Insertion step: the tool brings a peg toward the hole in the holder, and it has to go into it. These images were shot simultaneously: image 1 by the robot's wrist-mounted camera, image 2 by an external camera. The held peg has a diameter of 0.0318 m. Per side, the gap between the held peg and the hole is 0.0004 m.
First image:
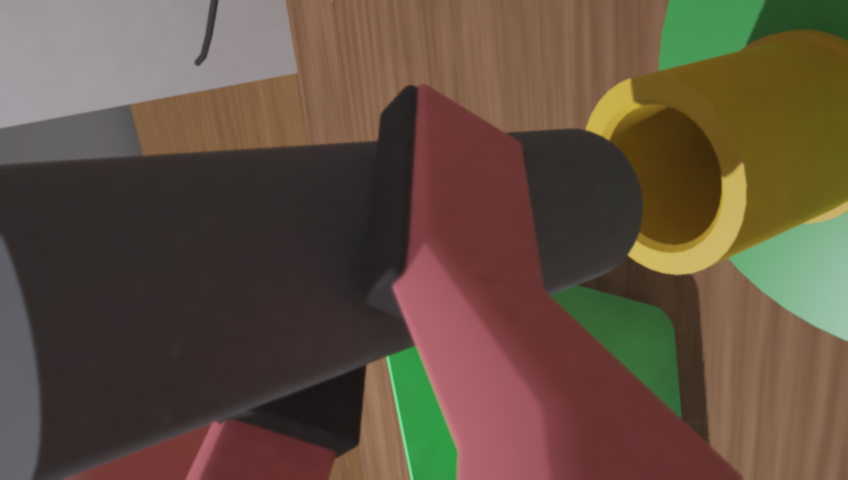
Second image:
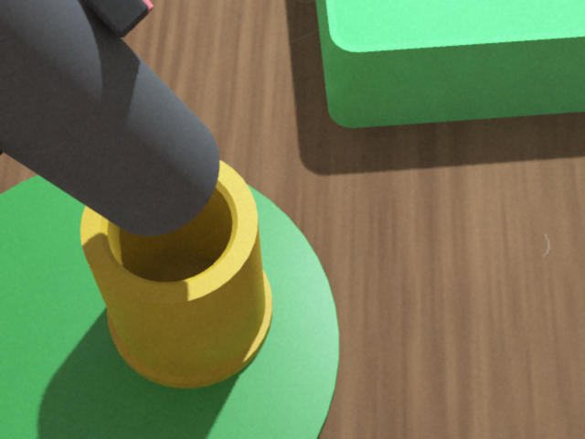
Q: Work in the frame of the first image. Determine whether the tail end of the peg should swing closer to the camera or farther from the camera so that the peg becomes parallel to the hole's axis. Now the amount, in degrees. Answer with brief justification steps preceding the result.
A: If it were straight, the peg would be seen about 50° from end-on
It's seen about 31° from end-on
Its tail end leans 50 - 31 = 19° closer to the camera, so its leading end points farther from the camera
=> 19 degrees farther
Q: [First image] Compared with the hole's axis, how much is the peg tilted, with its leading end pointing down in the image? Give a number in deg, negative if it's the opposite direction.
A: 4
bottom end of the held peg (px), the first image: [571, 205]
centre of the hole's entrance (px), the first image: [654, 177]
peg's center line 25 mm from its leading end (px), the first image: [501, 220]
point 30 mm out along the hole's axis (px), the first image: [555, 212]
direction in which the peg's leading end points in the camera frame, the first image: [0.66, -0.15, 0.74]
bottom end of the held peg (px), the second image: [157, 171]
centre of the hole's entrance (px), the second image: [169, 223]
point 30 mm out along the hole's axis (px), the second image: [153, 160]
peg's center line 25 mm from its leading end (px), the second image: [108, 132]
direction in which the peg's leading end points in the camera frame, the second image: [0.29, 0.30, 0.91]
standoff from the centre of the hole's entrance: 25.4 mm
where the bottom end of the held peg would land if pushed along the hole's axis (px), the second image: [170, 224]
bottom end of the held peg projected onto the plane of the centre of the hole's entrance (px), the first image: [654, 176]
